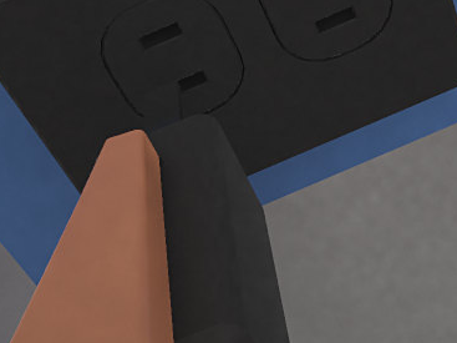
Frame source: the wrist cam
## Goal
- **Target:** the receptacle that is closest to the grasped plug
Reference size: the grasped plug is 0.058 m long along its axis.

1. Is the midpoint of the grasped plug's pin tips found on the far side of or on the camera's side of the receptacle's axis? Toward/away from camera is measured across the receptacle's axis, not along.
Far side

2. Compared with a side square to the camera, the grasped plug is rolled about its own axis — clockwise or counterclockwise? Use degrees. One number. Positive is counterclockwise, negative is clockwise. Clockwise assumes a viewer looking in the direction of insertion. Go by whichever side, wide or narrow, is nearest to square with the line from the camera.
20.4

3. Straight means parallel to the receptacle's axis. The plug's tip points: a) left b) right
b

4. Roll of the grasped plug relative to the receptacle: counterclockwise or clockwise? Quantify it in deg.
0.0 degrees

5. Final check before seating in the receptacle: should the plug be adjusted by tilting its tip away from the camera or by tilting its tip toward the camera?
It should be adjusted by tilting its tip 4.0° toward the camera.

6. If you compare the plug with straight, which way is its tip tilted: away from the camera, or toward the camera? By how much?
Away from the camera, 4.0 degrees

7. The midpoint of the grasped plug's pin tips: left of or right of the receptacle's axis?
Left

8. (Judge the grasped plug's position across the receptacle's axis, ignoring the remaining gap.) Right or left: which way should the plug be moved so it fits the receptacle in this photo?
right
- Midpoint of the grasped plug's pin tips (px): (176, 115)
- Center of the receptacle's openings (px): (174, 61)
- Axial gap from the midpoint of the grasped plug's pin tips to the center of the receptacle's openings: 13.0 mm
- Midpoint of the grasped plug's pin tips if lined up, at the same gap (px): (181, 105)
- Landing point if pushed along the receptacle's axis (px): (169, 71)
